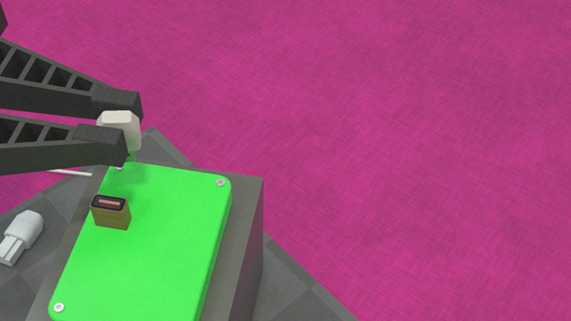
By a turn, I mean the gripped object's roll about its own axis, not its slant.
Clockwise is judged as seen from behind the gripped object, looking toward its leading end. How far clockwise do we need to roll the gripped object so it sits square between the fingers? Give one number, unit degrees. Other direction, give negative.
16
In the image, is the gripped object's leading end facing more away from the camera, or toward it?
Away
